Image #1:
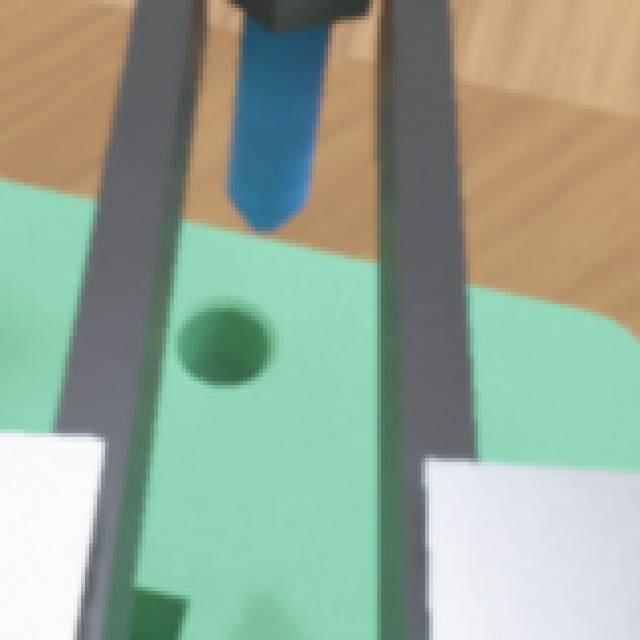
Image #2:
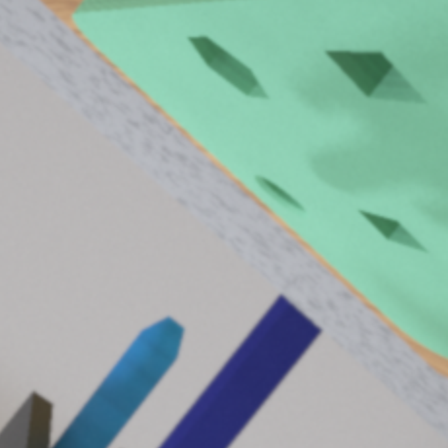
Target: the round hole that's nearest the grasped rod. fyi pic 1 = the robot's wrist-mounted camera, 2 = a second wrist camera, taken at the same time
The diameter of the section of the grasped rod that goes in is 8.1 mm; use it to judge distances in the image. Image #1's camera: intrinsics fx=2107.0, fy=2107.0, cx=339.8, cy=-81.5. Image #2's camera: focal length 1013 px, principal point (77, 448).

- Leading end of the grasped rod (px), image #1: (263, 218)
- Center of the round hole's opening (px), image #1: (224, 342)
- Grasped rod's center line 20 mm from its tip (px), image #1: (279, 85)
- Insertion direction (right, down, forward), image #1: [-0.10, 0.71, 0.70]
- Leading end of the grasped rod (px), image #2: (176, 322)
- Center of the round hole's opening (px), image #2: (281, 197)
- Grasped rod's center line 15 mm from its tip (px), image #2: (124, 390)
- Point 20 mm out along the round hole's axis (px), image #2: (210, 287)
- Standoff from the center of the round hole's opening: 28.6 mm
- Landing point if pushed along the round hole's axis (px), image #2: (280, 189)
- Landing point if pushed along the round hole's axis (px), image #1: (243, 382)

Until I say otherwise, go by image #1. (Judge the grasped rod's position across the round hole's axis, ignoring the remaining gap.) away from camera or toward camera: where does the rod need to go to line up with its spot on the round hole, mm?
away from camera, 4.8 mm

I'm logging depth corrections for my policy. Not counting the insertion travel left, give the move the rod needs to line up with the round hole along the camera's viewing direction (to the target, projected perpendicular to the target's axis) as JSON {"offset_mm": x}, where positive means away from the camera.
{"offset_mm": 4.8}

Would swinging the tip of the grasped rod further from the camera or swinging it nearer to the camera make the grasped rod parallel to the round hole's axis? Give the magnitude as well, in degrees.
Nearer, 1 degree

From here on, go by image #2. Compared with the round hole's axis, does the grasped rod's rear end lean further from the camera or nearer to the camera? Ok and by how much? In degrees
Nearer, 1 degree

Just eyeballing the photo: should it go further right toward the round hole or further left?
It should go further right.

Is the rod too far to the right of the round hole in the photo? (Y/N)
N
